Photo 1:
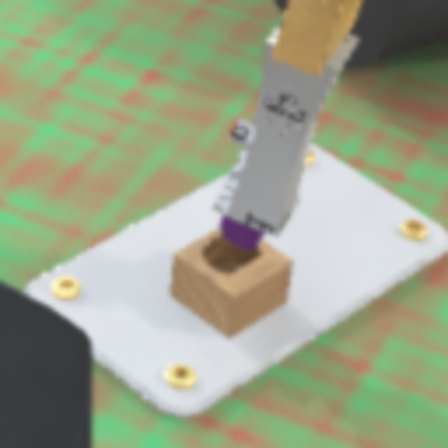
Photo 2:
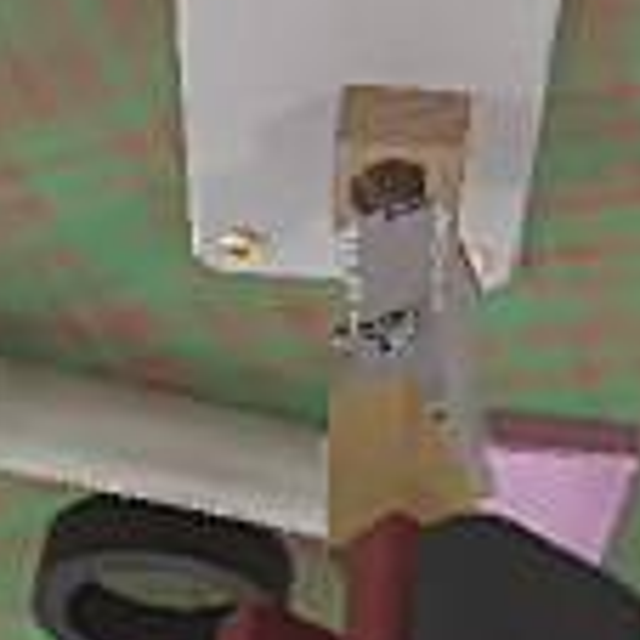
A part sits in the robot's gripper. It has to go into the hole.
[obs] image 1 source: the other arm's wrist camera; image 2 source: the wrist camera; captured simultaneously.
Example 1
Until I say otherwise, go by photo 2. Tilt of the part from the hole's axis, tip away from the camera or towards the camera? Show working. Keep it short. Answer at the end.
Tip at (407,224)
30 mm back along its center line: (413,444)
If it were straight, that would be at (381,487)
The difference has a component of 39.4 px towards the camera
At about 7.28 px/mm, that's 39.4 / 7.28 = 5.4 mm
Its tail end leans asin(5.4 / 30) = 10° that way, so its tip points away from the camera
Answer: away
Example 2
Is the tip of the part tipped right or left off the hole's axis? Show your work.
Tip at (407,224)
30 mm back along its center line: (413,444)
If it were straight, that would be at (381,487)
The difference has a component of 27.2 px right
At about 12.48 px/mm, that's 27.2 / 12.48 = 2.2 mm
Its tail end leans asin(2.2 / 30) = 4° that way, so its tip points left
Answer: left
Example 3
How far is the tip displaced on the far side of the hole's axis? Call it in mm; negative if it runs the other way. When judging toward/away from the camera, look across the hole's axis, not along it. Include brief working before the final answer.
Photo 2: tip at (407,224), hole at (396,194)
Photo 1: tip at (246,233), hole at (233,254)
Let g be the gap along the axis, d the offset away from photo 2's camera, and s the offset to the right in photo 2
s ≈ 1.4 mm
In photo 2 it looks 2.7 mm out along the axis: 0.7 g + 0.72 d = 2.7
In photo 1 it looks 3.2 mm out along the axis: 0.77 g - 0.48 d - 0.42 s = 3.2
Solving: g = 4.5 mm, d = -0.6 mm
Answer: -0.6
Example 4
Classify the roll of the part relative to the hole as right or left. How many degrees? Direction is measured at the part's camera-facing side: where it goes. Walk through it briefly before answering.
Across its tip, its midline runs from (376,235) to (439,214)
Matched to the hole, that would run from (374,223) to (441,225)
So it's rolled about 25° left
Answer: 25° left
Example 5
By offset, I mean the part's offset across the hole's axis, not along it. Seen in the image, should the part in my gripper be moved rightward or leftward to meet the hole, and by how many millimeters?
Leftward, 1.4 mm
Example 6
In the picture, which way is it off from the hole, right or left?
right
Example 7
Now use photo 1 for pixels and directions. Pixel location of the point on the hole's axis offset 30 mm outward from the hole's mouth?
(254,82)
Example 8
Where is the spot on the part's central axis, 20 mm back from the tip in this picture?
(287,117)
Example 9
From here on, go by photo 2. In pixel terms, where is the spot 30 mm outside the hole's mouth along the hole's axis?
(368,445)
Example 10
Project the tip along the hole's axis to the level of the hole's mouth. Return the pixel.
(411,191)
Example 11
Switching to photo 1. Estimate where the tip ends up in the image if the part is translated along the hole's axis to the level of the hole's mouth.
(243,257)
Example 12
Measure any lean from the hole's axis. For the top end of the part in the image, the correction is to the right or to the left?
left
